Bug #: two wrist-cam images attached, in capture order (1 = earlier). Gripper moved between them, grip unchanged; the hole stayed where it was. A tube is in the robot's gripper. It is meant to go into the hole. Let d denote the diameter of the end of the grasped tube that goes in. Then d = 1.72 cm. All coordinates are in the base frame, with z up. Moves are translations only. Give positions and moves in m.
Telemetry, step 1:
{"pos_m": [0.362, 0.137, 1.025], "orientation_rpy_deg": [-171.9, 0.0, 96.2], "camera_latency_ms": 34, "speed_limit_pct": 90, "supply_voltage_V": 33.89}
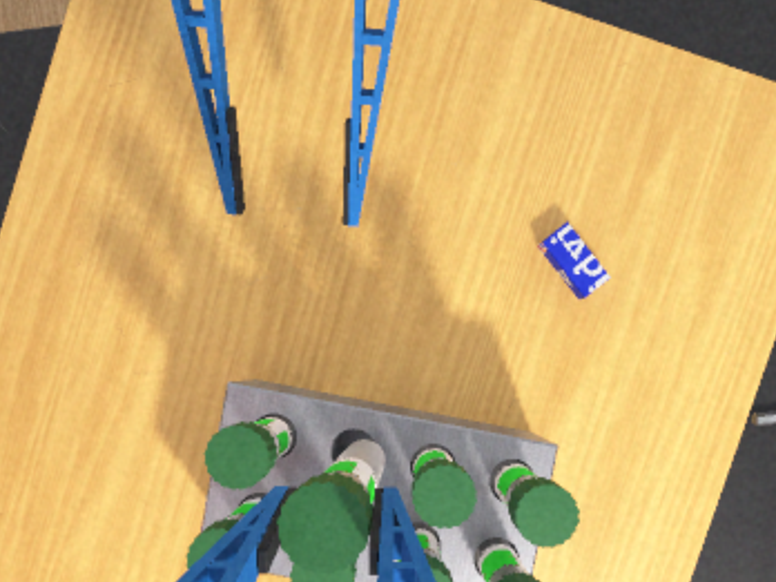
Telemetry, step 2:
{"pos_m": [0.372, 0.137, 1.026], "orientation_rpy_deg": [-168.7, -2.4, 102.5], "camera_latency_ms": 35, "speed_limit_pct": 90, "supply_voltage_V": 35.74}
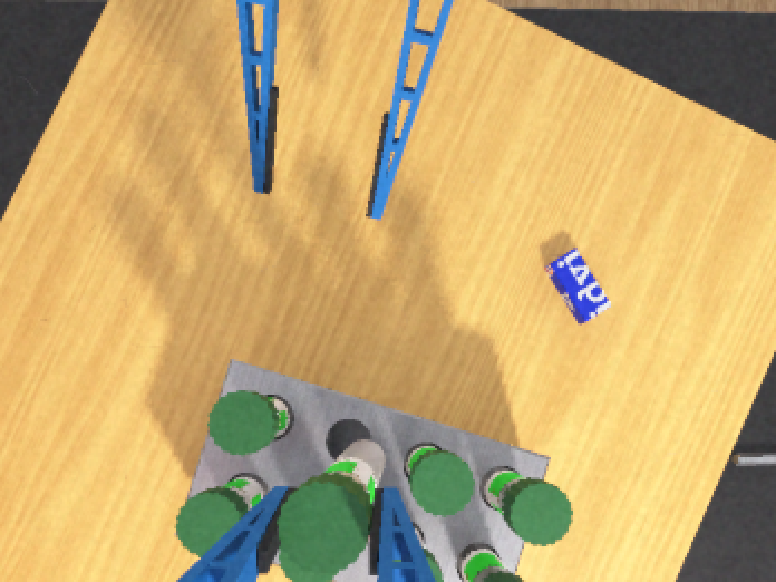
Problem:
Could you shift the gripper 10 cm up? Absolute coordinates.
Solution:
[0.372, 0.137, 1.126]
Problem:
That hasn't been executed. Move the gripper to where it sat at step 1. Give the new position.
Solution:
[0.362, 0.137, 1.025]
